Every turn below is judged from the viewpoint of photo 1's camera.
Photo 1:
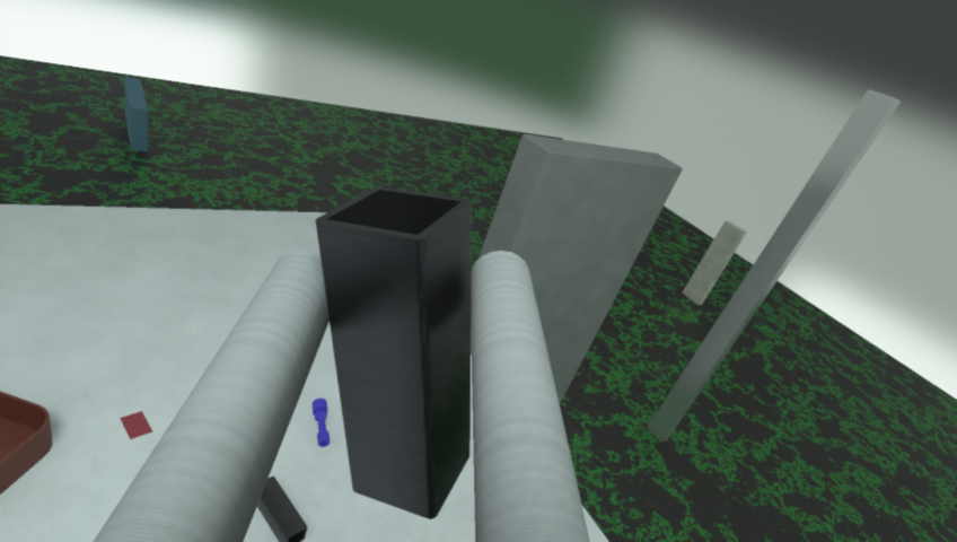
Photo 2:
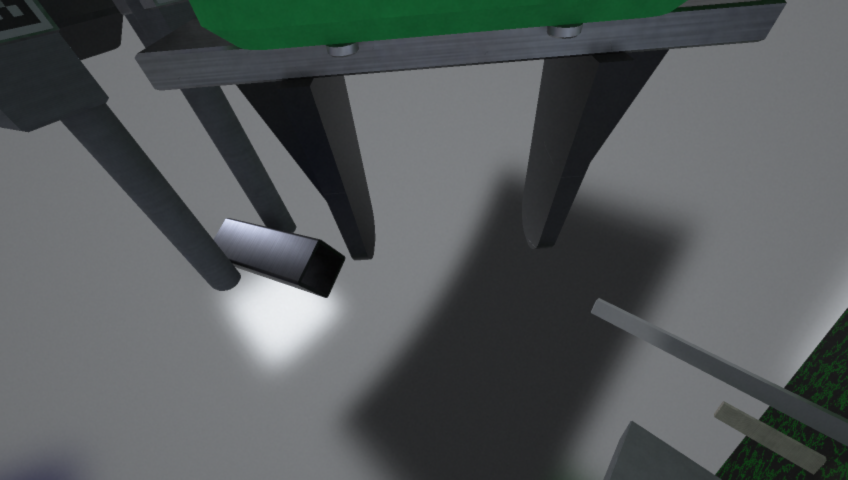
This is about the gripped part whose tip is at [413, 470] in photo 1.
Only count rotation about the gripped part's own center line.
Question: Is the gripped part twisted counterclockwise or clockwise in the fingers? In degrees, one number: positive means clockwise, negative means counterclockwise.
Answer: 23.2
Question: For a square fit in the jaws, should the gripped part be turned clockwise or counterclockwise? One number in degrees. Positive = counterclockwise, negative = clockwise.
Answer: 23.2
